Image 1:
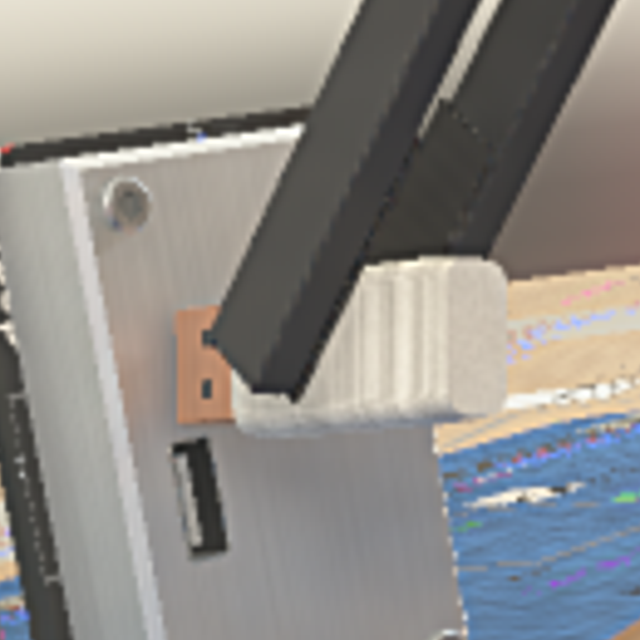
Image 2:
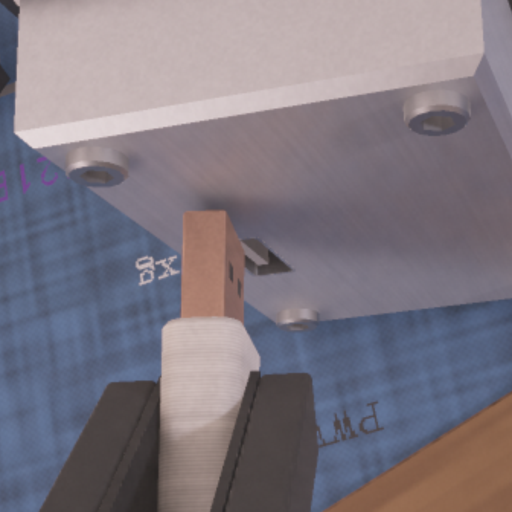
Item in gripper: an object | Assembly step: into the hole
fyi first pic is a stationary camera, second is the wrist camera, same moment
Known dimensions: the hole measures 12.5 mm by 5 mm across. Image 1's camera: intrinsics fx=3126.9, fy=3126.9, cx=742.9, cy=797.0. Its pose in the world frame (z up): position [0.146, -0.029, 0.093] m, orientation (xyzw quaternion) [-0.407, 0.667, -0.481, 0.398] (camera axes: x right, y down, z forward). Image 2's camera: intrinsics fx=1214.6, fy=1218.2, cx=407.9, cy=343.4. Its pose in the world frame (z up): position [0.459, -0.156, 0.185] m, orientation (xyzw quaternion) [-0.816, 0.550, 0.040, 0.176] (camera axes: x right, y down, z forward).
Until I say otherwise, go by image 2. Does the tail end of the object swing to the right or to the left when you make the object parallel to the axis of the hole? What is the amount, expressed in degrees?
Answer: right, 1°
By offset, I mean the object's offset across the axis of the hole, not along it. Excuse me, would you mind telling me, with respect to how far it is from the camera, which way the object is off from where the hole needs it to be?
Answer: Too near the camera
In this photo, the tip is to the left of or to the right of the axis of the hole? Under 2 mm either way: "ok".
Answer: left
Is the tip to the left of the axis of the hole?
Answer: yes
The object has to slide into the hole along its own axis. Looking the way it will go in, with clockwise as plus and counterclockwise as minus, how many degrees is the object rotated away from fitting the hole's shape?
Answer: +13°
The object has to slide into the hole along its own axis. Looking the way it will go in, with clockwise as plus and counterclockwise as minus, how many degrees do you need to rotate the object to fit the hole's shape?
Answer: -13°
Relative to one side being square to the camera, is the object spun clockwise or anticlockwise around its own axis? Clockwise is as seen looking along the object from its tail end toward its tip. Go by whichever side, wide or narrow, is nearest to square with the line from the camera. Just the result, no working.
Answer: anticlockwise
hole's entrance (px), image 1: (199, 498)
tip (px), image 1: (192, 368)
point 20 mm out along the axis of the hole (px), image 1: (319, 496)
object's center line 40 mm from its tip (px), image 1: (438, 341)
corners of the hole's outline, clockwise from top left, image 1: (170, 444), (208, 436), (228, 551), (191, 561)
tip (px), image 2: (215, 231)
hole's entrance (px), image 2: (255, 257)
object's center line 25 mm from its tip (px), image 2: (211, 461)
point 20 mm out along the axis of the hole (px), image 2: (257, 423)
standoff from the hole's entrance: 1.6 mm
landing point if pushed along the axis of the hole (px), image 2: (215, 217)
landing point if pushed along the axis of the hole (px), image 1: (183, 369)
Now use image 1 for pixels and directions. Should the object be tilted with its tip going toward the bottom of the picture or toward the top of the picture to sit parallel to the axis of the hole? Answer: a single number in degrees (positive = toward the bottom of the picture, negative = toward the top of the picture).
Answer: -1
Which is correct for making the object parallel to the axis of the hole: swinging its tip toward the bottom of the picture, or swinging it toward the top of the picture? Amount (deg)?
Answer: up, 1°
